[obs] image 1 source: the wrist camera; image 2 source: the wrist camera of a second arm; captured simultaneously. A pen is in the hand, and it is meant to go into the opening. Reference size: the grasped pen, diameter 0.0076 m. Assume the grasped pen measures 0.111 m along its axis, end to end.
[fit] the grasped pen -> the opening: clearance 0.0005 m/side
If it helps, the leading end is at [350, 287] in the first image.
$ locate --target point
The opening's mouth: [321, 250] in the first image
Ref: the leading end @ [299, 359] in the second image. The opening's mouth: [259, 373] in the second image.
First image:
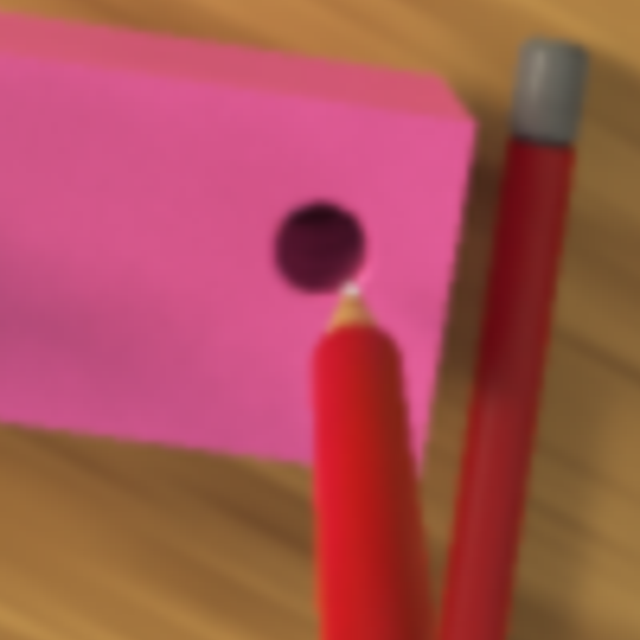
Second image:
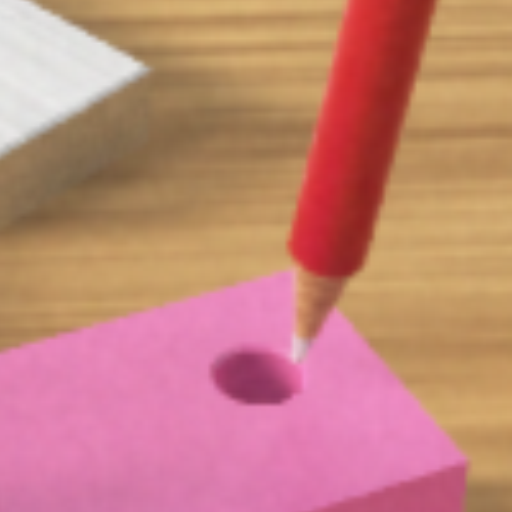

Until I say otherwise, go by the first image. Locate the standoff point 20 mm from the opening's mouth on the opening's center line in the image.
[328, 297]

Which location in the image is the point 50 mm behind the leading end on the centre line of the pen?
[374, 587]

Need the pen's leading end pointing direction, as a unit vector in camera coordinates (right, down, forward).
[-0.02, -0.33, 0.94]

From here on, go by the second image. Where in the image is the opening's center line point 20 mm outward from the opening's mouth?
[270, 206]

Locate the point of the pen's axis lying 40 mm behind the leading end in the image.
[377, 58]

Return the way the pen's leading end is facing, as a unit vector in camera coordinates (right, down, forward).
[-0.15, 0.65, 0.75]

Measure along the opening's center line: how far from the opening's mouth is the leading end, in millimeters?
2.6 mm

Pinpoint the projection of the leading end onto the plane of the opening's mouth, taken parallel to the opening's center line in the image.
[297, 380]

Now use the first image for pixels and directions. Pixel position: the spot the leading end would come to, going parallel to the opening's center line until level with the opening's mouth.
[349, 281]

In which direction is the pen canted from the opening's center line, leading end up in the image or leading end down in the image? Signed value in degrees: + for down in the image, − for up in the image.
-12

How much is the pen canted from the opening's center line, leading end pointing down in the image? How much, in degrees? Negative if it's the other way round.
-12

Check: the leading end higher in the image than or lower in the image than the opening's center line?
lower

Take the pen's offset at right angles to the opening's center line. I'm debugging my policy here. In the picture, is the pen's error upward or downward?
Downward

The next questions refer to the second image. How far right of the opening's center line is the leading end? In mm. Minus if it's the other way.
+3.7

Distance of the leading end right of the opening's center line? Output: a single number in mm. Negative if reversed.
+3.7
